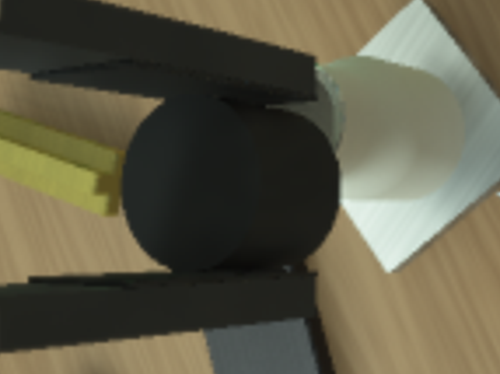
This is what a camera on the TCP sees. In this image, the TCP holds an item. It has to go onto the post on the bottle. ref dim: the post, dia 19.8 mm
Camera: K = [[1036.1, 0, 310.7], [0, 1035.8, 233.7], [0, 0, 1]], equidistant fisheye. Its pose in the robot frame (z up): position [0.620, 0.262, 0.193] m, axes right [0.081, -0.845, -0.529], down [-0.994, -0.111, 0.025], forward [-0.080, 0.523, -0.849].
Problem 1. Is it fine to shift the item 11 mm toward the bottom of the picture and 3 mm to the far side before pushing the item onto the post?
No. That move goes the wrong way. Shift the item 11 mm toward the top of the picture and 3 mm to the far side. Then slide it straight on.

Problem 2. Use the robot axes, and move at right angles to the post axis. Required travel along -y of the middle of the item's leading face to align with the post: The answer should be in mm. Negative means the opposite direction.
-3

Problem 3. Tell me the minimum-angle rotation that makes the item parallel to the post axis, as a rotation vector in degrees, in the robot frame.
[0, -2, 0]

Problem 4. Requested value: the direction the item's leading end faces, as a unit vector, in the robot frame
[-0.03, -0.01, -1.00]

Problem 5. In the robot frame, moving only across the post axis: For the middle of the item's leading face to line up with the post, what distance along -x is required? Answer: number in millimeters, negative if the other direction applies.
-11
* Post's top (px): (292, 119)
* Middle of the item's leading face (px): (273, 189)
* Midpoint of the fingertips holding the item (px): (268, 187)
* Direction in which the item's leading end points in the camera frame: [0.53, 0.01, 0.85]
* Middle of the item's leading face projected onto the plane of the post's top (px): (300, 189)
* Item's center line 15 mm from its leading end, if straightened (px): (215, 187)
